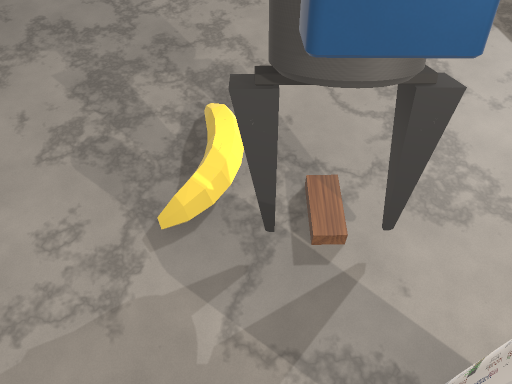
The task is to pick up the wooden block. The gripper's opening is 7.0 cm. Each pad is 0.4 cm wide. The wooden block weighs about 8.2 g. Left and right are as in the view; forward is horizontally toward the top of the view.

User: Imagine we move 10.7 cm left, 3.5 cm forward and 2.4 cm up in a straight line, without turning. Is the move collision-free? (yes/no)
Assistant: yes
